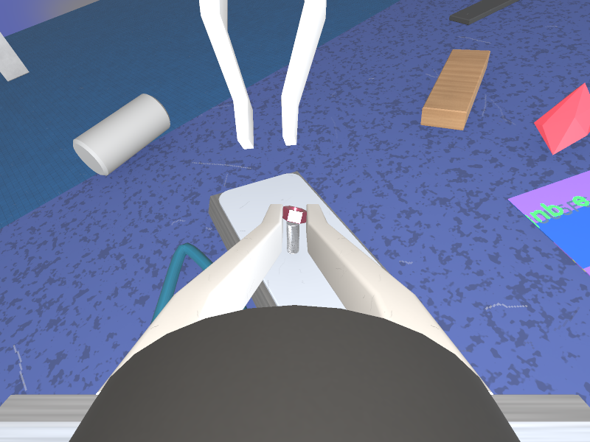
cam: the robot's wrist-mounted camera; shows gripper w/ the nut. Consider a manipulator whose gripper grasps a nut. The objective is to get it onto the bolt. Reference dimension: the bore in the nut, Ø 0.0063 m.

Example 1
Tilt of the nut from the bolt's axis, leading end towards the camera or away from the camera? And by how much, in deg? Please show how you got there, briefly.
If it were straight, the nut would be seen about 48° from end-on
It's seen about 78° from end-on
Its rear end leans 78 - 48 = 30° away from the camera, so its leading end points towards the camera
Final answer: Towards, 30°
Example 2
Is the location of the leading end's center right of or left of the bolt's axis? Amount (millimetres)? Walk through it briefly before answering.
Leading end at [293, 220], bolt at [293, 221]
Gap along the axis ≈ 3.9 mm
Pushed straight on, it lands at [293, 226]
Its miss has a component of 0.3 px right
Scale that way ≈ 2.24 px/mm
Offset = 0.3 / 2.24 = 0.1 mm
Final answer: Right, 0.1 mm
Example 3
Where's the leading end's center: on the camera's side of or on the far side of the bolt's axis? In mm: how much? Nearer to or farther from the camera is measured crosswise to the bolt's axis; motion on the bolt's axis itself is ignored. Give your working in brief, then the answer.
Leading end at [293, 220], bolt at [293, 221]
Gap along the axis ≈ 3.9 mm
Pushed straight on, it lands at [293, 226]
Its miss has a component of 5.3 px towards the camera
Scale that way ≈ 1.52 px/mm
Offset = 5.3 / 1.52 = 3.5 mm
Final answer: Camera's side, 3.5 mm
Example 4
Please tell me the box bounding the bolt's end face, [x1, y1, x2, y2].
[286, 217, 299, 225]
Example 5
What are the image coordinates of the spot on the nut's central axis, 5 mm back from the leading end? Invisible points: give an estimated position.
[295, 209]
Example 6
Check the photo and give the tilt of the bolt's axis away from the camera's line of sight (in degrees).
48°
